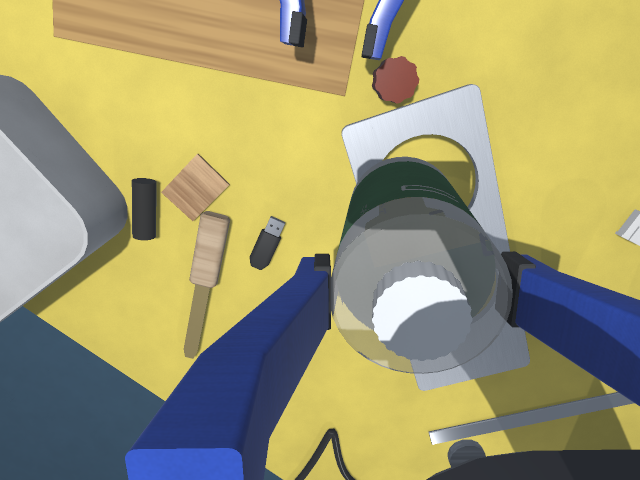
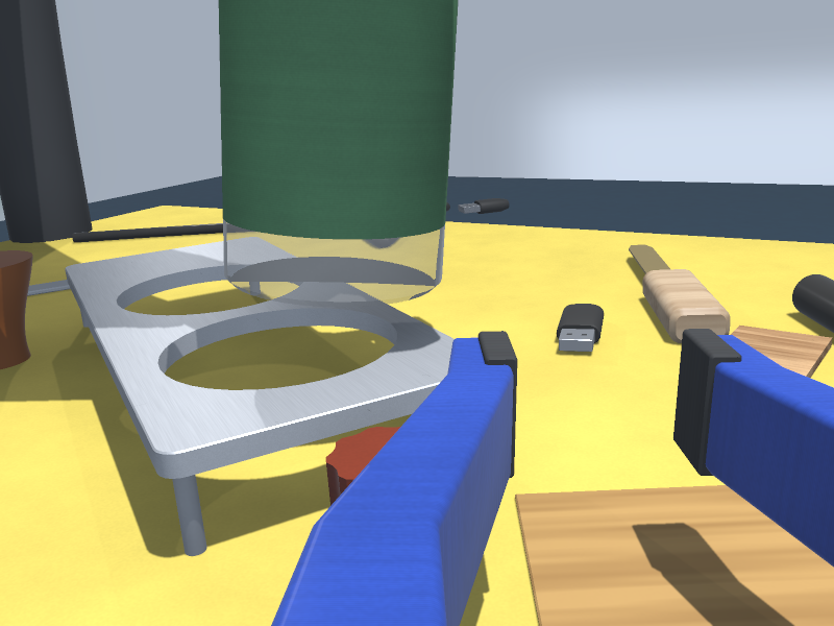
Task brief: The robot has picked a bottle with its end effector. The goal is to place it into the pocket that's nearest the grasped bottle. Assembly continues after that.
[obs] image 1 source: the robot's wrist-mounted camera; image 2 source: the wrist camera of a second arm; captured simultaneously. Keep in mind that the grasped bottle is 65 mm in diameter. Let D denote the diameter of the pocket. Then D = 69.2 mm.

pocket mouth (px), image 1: (425, 187)
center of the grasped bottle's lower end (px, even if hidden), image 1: (401, 207)
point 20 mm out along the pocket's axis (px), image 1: (432, 195)
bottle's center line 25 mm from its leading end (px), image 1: (403, 219)
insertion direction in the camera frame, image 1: [0.02, -0.35, 0.94]
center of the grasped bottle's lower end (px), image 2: (334, 278)
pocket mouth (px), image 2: (280, 343)
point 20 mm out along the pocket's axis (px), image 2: (272, 277)
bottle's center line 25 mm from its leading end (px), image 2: (335, 196)
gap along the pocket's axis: 15.4 mm
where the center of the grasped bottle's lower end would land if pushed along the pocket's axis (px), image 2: (338, 327)
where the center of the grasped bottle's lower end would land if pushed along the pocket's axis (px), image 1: (397, 200)

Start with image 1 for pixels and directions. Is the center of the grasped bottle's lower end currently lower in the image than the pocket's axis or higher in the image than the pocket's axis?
lower

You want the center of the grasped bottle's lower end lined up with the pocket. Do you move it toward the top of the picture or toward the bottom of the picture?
up

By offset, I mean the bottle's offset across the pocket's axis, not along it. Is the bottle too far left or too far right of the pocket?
left

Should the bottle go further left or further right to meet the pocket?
right

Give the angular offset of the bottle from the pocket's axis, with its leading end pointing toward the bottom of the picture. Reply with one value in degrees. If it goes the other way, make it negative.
0

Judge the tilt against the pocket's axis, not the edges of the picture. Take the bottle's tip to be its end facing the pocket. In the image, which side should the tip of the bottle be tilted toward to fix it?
Left

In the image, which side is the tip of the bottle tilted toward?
Right
